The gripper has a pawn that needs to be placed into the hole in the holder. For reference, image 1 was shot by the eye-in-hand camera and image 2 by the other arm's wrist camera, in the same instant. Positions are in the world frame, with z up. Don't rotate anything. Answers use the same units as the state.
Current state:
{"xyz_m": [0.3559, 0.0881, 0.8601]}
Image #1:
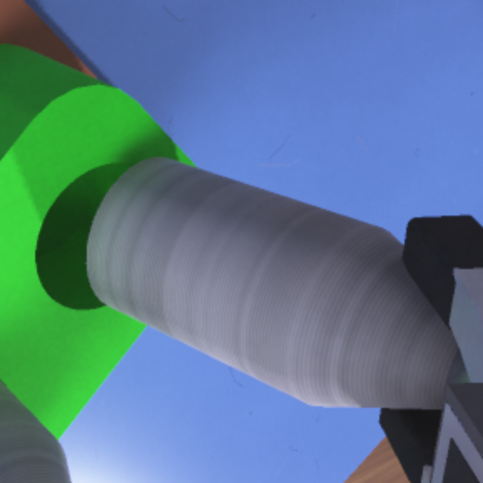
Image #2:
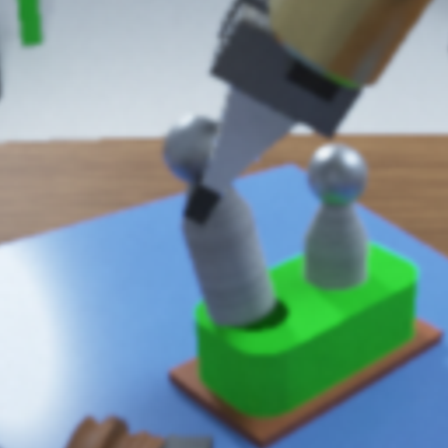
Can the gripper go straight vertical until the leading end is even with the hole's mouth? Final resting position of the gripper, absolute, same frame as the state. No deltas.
[0.3559, 0.0881, 0.8573]
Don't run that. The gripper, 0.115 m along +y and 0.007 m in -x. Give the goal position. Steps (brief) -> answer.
Now at [0.3559, 0.0881, 0.8601]
Move by [-0.0070, 0.1150, 0.0000]
x: 0.3559 - 0.0070 = 0.3489
y: 0.0881 + 0.1150 = 0.2031
z: 0.8601 + 0.0000 = 0.8601
So: [0.3489, 0.2031, 0.8601]
